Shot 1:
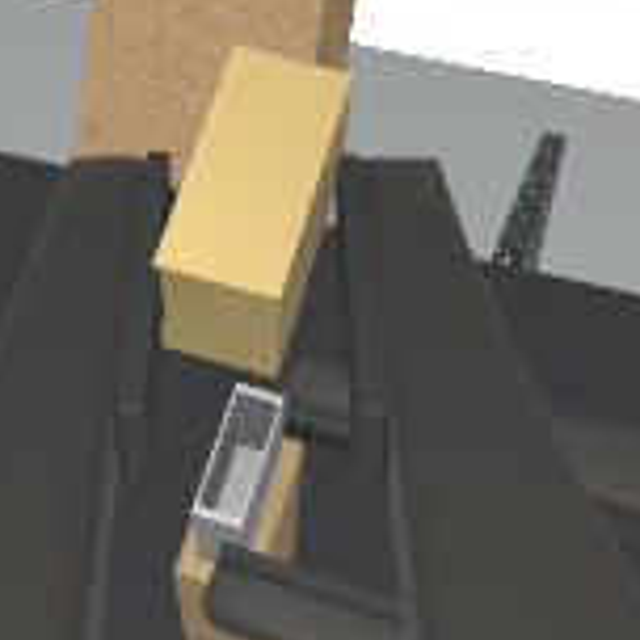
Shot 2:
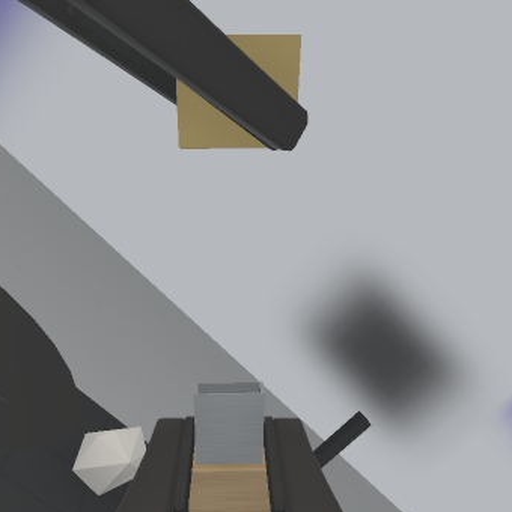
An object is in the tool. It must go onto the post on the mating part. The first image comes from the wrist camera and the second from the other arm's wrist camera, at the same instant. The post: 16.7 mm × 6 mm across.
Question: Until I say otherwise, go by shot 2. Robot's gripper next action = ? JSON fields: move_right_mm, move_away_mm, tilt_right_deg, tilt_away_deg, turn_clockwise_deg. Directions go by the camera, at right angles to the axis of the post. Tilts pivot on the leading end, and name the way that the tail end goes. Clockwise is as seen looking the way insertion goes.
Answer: {"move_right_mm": -1.3, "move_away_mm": 1.5, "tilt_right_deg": 0, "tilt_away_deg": 0, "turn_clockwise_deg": 1}
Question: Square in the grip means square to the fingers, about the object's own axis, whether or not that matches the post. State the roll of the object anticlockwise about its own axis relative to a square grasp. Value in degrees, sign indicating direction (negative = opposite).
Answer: -17
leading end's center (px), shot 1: (255, 258)
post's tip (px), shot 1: (238, 454)
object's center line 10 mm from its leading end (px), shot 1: (255, 204)
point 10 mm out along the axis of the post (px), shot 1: (238, 424)
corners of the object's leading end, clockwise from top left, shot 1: (235, 145), (342, 173), (276, 379), (163, 347)
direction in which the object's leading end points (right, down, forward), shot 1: [0.00, 0.43, 0.90]
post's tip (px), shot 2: (228, 387)
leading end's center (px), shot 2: (235, 146)
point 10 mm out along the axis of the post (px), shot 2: (228, 348)
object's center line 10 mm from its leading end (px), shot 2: (235, 81)
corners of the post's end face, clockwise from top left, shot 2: (193, 382), (262, 381), (265, 392), (193, 394)
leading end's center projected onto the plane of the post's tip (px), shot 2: (234, 390)
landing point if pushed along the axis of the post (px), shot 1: (254, 448)
